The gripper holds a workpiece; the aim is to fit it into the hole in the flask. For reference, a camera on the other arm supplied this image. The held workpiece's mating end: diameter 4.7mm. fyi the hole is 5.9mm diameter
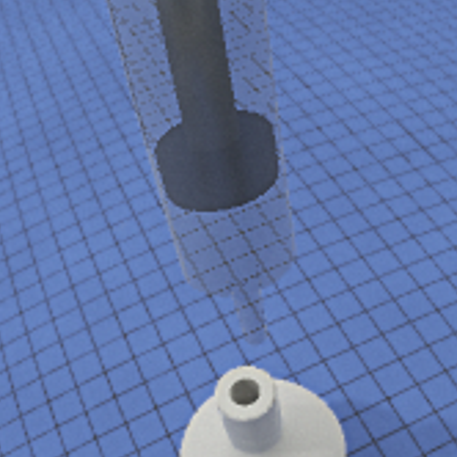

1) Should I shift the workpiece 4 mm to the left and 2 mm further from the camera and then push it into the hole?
Not yet. Swing the workpiece's tail end 8° nearer to the camera, pivoting on its tip. Then make that move, and guide it straight in.
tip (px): (256, 336)
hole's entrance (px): (245, 391)
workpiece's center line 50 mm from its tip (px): (193, 37)
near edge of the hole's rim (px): (248, 405)
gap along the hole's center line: 19 mm
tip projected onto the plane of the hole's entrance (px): (268, 394)
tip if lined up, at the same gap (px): (229, 333)
